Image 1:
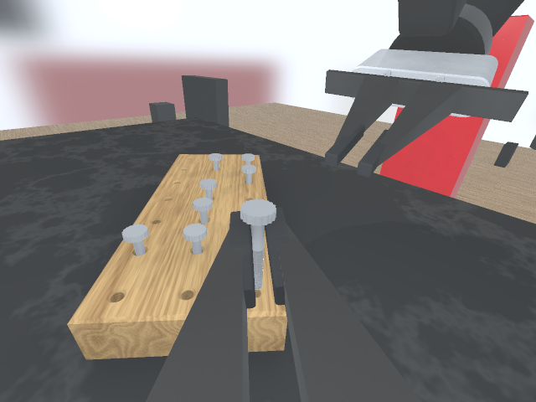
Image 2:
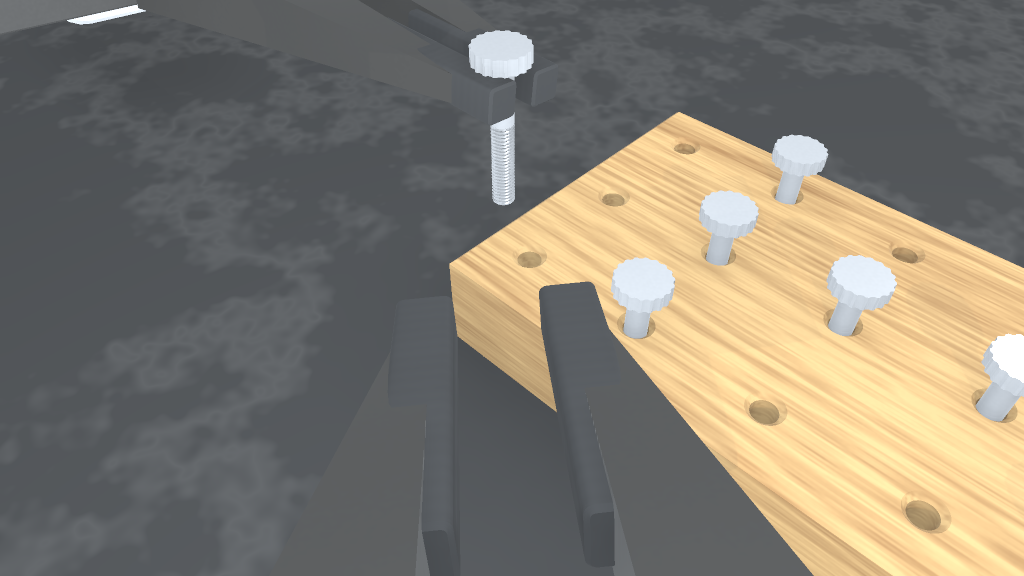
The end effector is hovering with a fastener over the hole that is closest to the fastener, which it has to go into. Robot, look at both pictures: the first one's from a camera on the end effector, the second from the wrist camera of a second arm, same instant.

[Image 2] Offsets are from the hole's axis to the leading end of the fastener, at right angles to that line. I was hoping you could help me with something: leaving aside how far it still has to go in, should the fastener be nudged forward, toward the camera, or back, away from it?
forward
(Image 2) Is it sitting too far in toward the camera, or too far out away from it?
Too far out away from it
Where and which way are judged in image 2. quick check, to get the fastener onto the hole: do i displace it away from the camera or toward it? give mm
toward the camera, 6 mm
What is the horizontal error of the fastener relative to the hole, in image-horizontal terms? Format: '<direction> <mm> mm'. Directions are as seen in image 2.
left 6 mm
